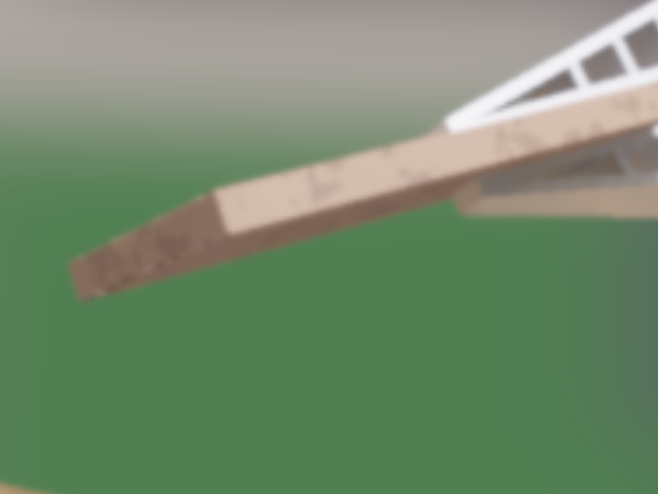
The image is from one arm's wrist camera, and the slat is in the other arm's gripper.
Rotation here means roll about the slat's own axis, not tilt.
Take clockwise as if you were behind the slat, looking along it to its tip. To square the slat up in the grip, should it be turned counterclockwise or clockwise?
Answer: clockwise

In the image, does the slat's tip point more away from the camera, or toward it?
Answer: toward

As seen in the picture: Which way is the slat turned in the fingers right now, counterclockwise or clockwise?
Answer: clockwise

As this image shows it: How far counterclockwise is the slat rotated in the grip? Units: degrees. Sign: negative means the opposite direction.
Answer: -9

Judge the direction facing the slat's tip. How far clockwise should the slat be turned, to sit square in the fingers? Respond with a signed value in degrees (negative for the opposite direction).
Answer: -9
